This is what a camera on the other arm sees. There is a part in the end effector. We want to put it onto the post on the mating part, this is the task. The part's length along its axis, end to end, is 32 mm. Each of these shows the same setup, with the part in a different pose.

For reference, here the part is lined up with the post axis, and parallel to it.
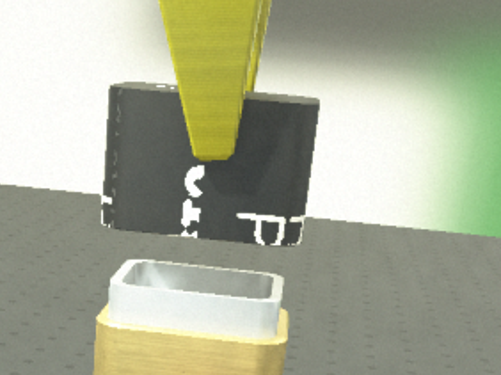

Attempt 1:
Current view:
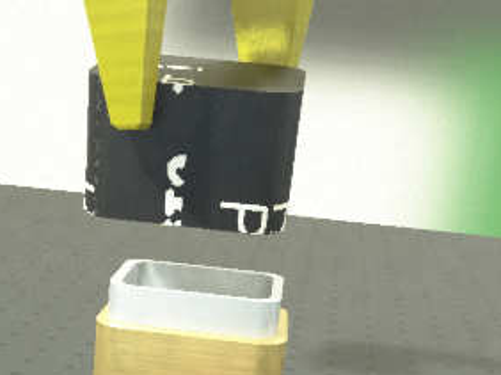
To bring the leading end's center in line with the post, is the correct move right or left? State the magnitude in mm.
Right, 4 mm
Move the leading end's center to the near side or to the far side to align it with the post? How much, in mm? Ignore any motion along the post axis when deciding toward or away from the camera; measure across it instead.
0 mm
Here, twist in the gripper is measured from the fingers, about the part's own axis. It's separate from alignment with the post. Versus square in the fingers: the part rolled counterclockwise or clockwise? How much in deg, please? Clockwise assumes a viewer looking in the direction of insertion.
Counterclockwise, 31.3°
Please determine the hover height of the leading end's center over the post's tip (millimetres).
19 mm

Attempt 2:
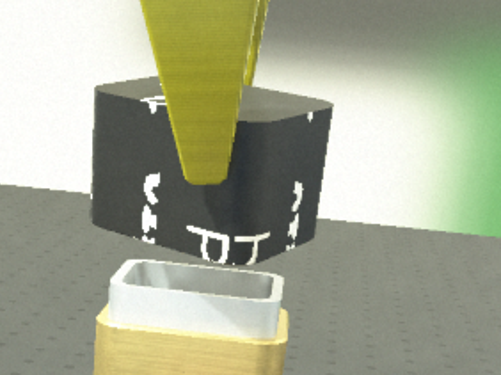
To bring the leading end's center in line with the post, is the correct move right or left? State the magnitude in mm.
Right, 1 mm
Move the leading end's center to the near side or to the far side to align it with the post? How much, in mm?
Far side, 3 mm
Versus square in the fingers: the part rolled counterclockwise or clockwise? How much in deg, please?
Clockwise, 28.7°
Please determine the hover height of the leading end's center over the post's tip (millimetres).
14 mm
